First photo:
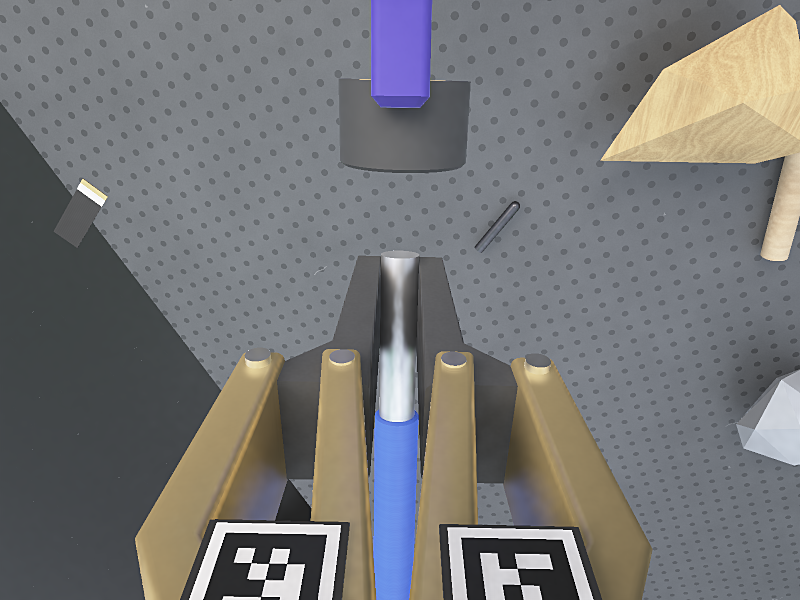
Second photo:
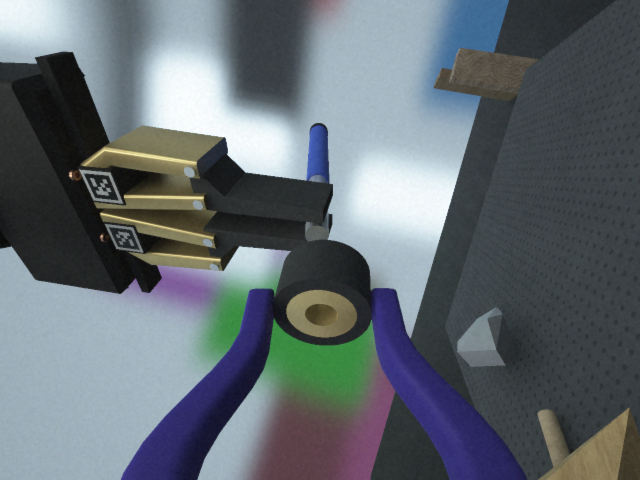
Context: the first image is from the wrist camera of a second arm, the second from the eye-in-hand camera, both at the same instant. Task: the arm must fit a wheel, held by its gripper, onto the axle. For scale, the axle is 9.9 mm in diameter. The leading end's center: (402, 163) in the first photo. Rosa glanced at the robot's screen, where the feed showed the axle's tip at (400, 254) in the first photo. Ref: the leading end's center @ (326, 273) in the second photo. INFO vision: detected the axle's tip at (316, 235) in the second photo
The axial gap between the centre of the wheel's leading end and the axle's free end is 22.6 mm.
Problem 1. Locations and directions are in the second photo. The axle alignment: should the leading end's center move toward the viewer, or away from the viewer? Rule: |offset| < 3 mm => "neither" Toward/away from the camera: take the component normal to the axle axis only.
neither
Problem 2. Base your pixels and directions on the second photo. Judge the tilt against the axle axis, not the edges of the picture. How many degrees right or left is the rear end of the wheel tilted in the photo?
5° left.
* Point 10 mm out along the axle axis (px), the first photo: (400, 215)
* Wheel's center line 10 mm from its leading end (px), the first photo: (403, 122)
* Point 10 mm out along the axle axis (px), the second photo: (316, 250)
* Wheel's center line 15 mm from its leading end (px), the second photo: (322, 304)
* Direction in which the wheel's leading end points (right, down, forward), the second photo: [0.09, -0.60, 0.79]
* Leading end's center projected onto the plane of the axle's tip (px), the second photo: (325, 235)
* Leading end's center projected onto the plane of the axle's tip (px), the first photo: (401, 251)
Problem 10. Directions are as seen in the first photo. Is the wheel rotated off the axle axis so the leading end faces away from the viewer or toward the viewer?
Away
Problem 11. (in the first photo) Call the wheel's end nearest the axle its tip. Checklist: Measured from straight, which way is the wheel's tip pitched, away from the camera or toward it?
The tip is pitched 5° away from the camera.
